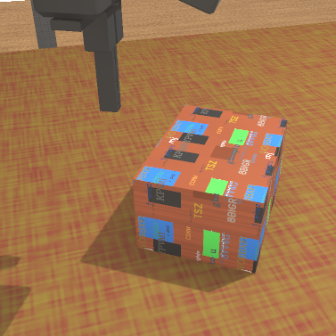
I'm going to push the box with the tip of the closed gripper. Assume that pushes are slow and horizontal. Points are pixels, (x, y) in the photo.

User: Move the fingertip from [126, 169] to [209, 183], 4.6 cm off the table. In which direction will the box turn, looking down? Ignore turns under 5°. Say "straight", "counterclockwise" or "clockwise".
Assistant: counterclockwise
